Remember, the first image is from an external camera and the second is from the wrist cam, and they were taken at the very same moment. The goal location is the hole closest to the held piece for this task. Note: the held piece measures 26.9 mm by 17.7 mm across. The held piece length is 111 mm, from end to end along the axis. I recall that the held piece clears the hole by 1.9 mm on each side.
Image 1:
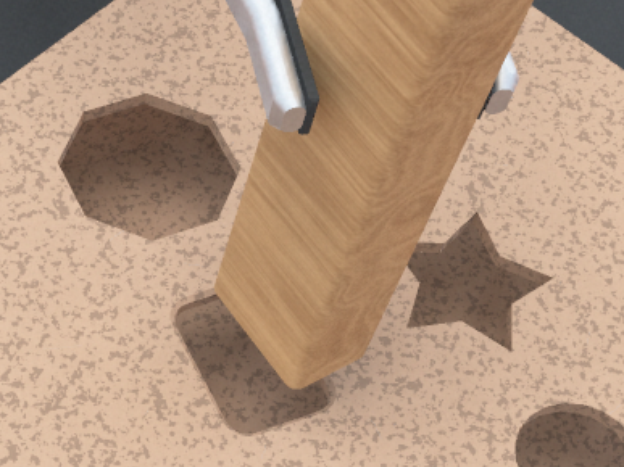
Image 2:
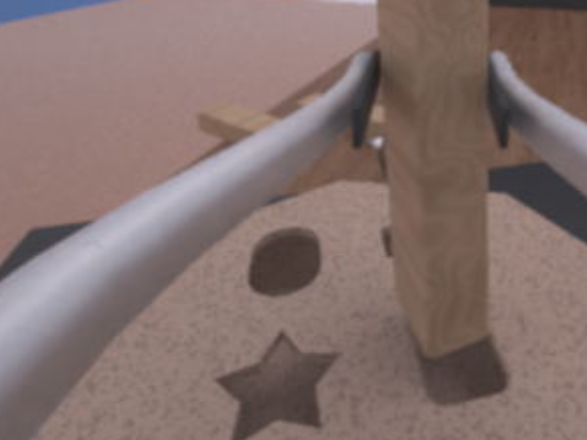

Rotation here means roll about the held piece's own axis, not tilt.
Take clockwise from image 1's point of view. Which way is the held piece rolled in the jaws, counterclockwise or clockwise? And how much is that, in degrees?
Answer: 23° counterclockwise
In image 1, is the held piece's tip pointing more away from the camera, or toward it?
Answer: Away
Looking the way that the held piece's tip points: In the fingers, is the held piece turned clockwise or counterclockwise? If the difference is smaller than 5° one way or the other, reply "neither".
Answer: Counterclockwise
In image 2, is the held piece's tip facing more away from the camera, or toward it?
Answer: Away
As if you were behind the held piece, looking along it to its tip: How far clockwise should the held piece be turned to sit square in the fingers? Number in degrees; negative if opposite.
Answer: 23
